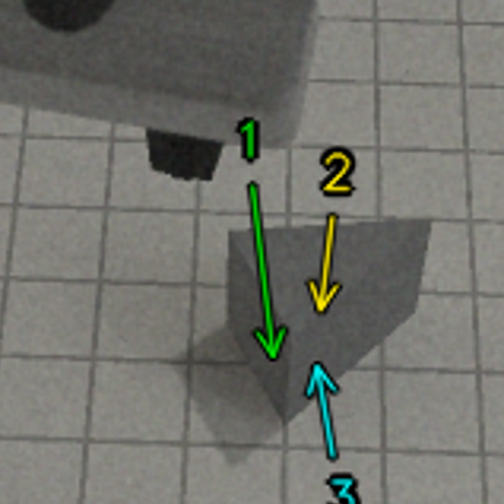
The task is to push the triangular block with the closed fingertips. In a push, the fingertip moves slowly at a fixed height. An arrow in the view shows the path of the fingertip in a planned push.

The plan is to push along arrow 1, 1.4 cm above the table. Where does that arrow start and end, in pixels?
From (252, 185) to (273, 356)

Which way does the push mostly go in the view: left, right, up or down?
down

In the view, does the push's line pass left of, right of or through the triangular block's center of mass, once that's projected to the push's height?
Left of it

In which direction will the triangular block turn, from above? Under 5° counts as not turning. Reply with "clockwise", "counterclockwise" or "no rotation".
counterclockwise
